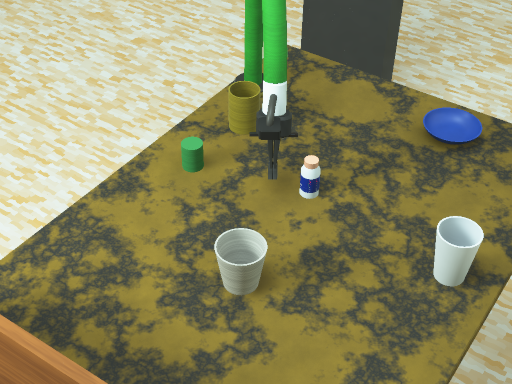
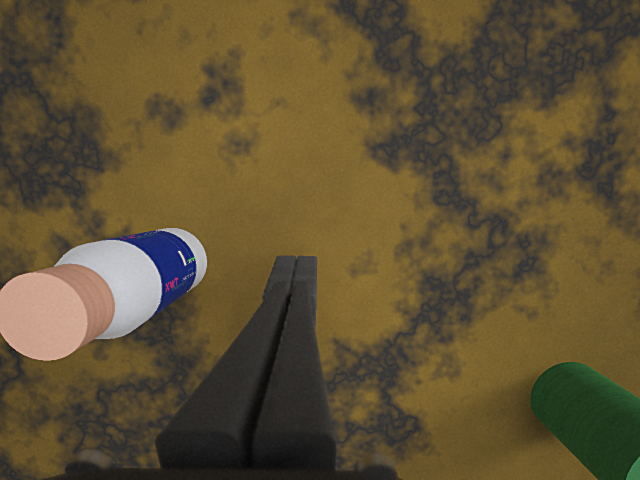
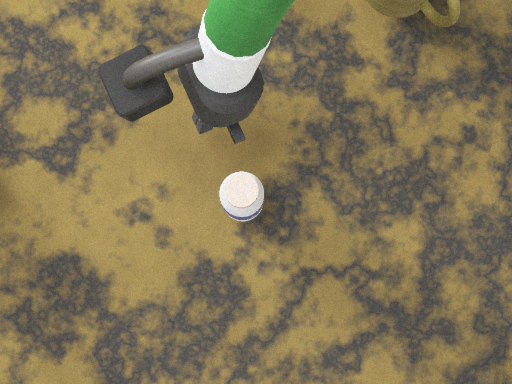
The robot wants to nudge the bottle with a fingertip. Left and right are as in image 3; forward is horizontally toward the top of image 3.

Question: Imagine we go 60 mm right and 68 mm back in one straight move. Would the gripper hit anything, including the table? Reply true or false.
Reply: true
